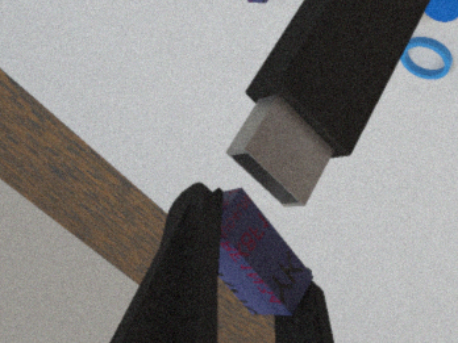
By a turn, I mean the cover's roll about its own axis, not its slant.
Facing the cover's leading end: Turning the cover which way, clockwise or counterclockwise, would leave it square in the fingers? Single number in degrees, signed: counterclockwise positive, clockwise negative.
-1

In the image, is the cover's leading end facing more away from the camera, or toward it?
away

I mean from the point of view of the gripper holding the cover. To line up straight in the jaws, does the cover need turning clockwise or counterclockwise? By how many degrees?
1 deg counterclockwise

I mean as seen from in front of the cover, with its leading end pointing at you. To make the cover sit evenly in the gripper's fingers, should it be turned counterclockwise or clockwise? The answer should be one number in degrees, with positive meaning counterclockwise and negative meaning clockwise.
-1
